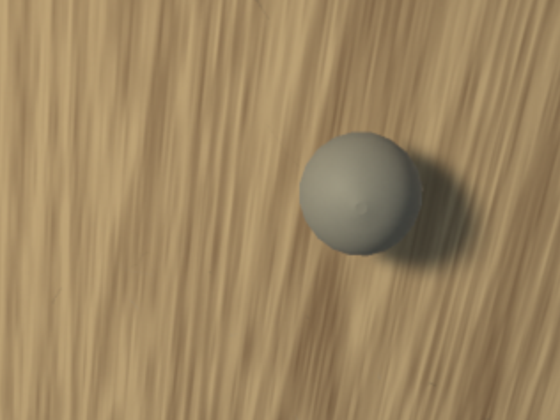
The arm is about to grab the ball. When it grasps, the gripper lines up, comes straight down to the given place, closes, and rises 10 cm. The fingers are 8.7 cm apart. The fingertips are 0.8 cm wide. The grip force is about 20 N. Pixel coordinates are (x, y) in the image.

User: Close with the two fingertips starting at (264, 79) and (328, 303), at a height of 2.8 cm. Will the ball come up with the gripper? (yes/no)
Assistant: no
